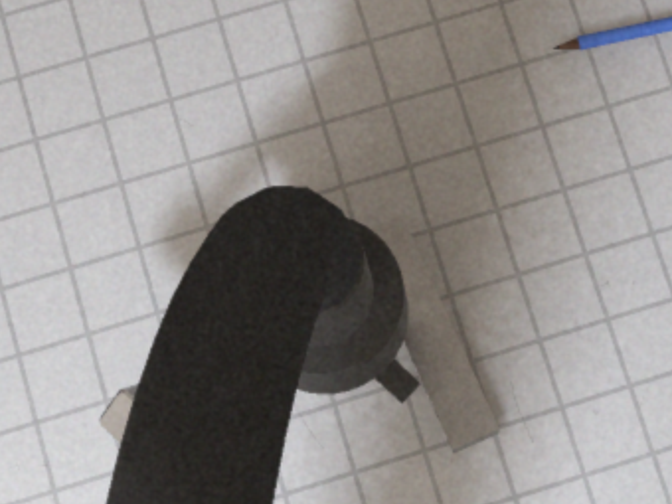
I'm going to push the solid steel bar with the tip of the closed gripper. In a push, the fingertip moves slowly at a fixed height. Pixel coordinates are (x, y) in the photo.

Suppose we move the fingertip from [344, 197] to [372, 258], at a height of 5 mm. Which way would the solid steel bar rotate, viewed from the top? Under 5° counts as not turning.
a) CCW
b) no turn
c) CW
b
